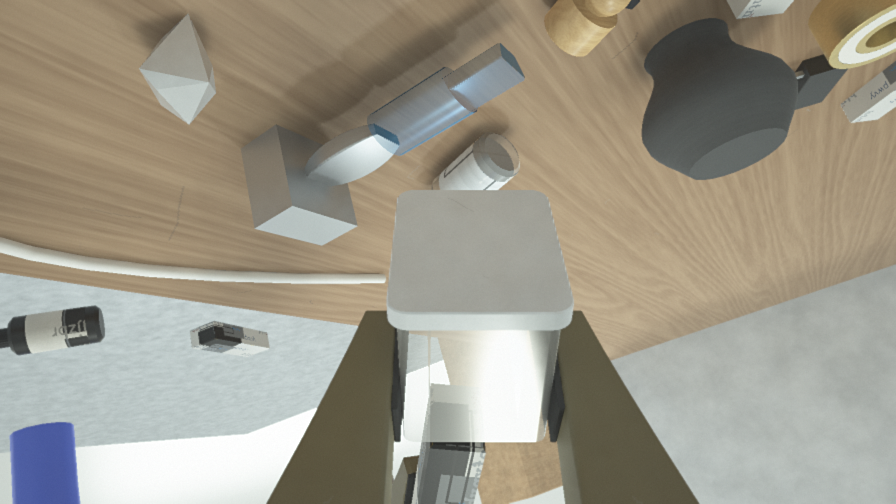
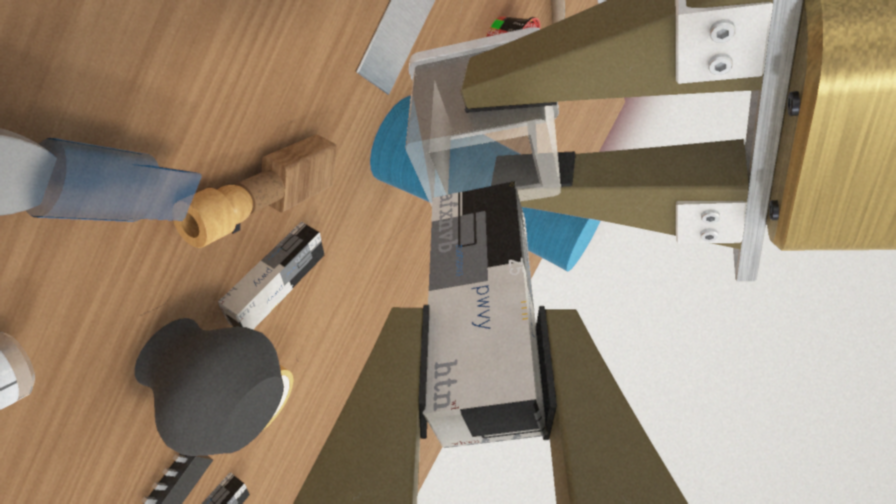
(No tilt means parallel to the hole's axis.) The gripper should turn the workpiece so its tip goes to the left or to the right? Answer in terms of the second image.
So the tip goes to the right.

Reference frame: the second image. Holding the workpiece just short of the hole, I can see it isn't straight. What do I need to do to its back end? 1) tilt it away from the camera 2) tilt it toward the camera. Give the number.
1

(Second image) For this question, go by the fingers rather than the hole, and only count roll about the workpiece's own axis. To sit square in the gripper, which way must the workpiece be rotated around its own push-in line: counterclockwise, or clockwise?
It must be rotated clockwise, by 15 degrees.

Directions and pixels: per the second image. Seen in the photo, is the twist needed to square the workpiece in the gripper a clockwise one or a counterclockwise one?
It's a clockwise twist.

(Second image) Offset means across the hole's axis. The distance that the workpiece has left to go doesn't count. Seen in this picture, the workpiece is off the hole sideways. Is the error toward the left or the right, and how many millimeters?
Toward the left, 1.5 mm

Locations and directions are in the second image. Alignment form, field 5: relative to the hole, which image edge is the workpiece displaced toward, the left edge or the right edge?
Left edge

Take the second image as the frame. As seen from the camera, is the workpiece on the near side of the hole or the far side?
near

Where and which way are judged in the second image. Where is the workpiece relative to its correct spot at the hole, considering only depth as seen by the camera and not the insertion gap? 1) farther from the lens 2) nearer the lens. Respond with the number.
2

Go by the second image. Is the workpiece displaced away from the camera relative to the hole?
No
